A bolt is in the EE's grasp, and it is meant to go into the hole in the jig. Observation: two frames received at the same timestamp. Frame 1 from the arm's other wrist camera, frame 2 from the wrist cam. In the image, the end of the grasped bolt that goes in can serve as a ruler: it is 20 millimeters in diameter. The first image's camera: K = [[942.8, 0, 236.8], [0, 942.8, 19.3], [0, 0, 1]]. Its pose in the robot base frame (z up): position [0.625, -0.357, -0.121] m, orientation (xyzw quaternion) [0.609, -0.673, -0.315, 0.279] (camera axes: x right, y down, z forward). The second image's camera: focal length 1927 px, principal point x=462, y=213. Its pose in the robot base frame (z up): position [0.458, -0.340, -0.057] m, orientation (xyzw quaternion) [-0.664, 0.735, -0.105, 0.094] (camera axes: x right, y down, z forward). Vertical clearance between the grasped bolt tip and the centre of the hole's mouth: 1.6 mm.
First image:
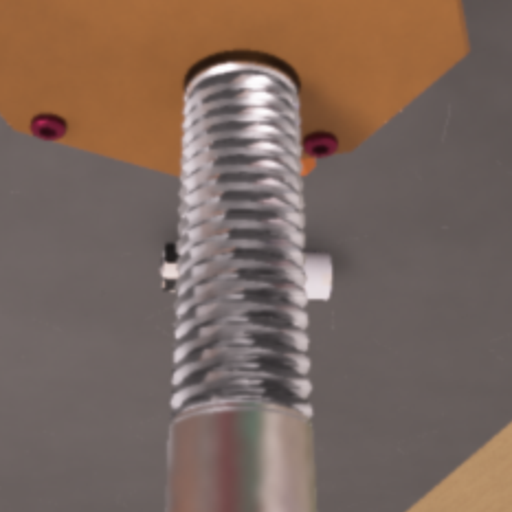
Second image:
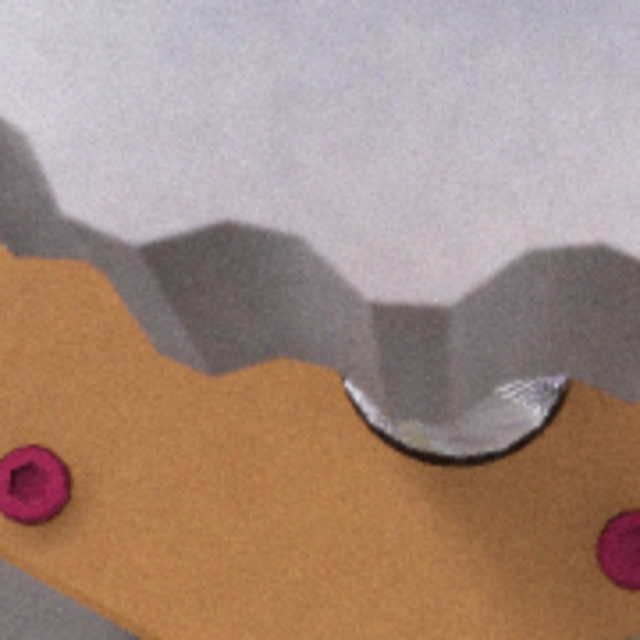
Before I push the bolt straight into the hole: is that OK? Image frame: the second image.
Yes. It's lined up and straight, so guide it straight in.
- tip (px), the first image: x=241, y=93
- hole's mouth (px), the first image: x=241, y=86
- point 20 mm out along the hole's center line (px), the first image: x=241, y=186
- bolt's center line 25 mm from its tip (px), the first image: x=241, y=222
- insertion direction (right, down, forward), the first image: [0.01, -0.76, 0.65]
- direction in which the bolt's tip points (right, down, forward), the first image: [0.00, -0.76, 0.65]
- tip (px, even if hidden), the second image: x=457, y=344
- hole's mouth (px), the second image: x=457, y=348
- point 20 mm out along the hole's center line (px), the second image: x=457, y=292
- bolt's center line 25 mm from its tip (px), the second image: x=458, y=268
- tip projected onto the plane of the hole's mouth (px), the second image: x=457, y=348
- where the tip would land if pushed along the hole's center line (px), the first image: x=241, y=86
